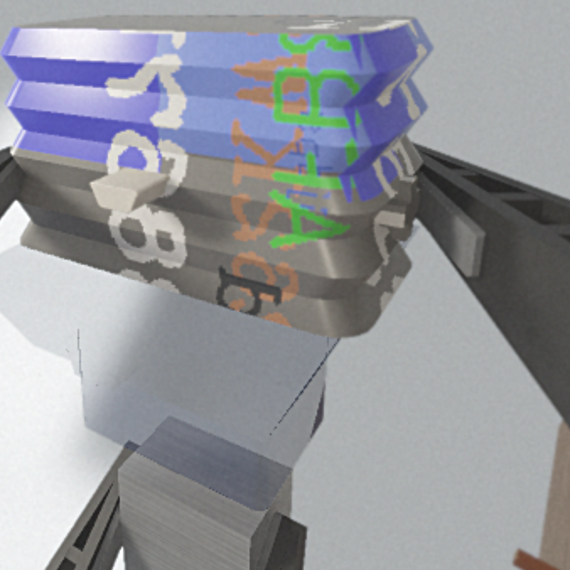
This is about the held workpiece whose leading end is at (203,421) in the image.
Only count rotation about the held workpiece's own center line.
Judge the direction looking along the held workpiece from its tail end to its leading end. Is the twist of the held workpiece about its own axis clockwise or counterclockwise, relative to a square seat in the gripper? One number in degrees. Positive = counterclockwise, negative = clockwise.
-30
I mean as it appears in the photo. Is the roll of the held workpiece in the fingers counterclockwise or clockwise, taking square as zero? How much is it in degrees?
clockwise, 30°
